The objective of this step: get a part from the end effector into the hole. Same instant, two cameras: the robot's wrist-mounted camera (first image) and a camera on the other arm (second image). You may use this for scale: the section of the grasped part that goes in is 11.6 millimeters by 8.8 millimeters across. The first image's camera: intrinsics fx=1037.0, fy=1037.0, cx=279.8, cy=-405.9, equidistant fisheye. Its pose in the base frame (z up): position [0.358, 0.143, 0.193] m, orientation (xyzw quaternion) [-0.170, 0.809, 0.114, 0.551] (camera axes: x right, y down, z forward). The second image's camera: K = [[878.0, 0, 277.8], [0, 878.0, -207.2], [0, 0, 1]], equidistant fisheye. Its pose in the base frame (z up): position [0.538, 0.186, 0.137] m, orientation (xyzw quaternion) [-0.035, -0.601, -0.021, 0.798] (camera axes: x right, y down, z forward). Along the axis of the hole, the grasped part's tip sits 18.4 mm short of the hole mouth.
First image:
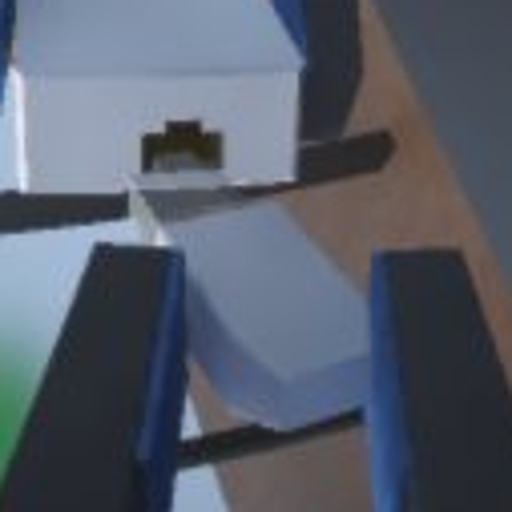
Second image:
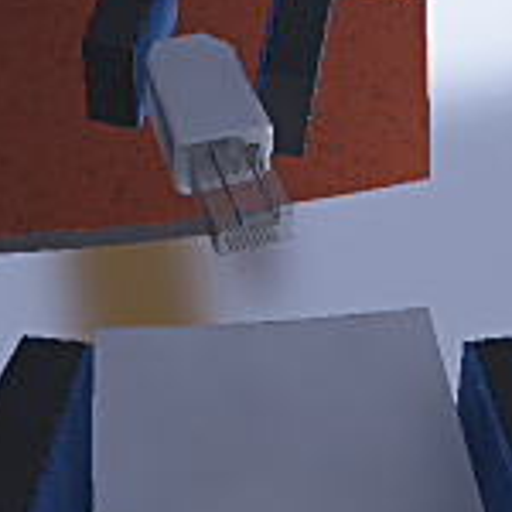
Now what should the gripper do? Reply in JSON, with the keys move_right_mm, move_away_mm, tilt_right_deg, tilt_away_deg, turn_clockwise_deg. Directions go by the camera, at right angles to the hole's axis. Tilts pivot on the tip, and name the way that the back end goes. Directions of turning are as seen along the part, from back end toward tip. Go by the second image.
{"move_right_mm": -5.0, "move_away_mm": 5.8, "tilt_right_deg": 14, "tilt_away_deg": 0, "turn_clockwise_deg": 0}
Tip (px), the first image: (170, 187)
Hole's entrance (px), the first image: (183, 152)
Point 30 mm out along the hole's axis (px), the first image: (219, 274)
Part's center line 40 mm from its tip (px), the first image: (320, 384)
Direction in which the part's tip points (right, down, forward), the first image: [-0.45, -0.05, 0.89]
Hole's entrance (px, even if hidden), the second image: (235, 366)
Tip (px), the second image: (256, 235)
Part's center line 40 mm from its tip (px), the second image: (181, 59)
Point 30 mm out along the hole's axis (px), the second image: (219, 200)
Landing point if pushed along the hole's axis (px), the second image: (270, 344)
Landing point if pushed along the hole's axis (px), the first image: (153, 118)
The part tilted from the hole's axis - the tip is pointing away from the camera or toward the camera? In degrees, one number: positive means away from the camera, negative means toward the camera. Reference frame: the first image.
-4.1
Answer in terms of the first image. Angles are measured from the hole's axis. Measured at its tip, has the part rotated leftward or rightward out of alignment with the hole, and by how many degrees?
Leftward, 13.1°
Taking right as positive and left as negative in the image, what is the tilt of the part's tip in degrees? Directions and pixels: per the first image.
-13.1°
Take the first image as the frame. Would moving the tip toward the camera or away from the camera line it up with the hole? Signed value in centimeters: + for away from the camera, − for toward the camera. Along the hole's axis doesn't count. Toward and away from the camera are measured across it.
0.7
